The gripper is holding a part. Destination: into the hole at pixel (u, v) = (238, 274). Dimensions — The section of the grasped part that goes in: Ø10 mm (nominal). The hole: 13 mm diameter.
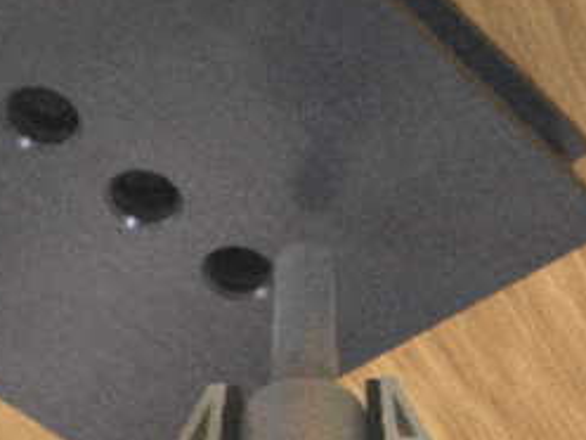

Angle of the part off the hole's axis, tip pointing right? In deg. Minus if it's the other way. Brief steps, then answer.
Tip at [304, 237]
30 mm back along its center line: [304, 386]
If it were straight, that would be at [289, 392]
The difference has a component of 13.0 px right
At about 6.65 px/mm, that's 13.0 / 6.65 = 2.0 mm
Its tail end leans asin(2.0 / 30) = 4° that way, so its tip points left
=> -4
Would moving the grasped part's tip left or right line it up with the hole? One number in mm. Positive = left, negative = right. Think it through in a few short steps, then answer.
Tip at [304, 237], hole at [238, 274]
Gap along the axis ≈ 2.9 mm
Pushed straight in, it lands at [305, 225]
Its miss has a component of 60.3 px right
Scale that way ≈ 5.28 px/mm
Offset = 60.3 / 5.28 = 11.4 mm
=> 11.4
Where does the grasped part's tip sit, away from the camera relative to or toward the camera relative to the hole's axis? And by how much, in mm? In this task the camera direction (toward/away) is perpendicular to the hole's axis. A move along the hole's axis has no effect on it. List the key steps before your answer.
Tip at [304, 237], hole at [238, 274]
Gap along the axis ≈ 2.9 mm
Pushed straight in, it lands at [305, 225]
Its miss has a component of 57.4 px toward the camera
Scale that way ≈ 3.77 px/mm
Offset = 57.4 / 3.77 = 15.2 mm
=> 15.2 mm toward
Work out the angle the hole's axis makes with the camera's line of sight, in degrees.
50
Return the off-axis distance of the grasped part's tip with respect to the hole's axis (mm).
19.1
